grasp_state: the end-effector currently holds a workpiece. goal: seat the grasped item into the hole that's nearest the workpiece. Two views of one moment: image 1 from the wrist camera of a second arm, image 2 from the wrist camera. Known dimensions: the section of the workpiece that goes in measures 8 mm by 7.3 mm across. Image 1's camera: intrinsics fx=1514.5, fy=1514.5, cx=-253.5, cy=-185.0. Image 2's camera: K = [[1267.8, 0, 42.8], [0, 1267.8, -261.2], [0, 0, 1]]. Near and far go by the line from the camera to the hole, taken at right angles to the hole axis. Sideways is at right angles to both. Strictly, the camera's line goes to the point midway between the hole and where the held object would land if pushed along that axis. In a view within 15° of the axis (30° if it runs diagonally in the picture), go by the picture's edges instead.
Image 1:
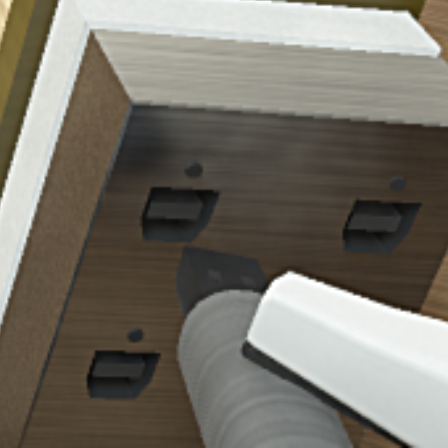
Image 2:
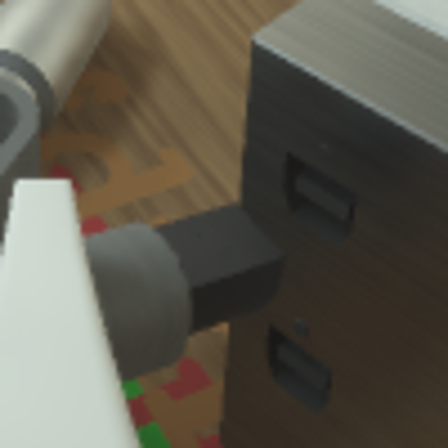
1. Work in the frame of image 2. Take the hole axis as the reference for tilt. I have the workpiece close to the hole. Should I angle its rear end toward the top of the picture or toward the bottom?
Bottom

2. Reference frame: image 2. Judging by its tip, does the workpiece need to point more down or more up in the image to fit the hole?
up
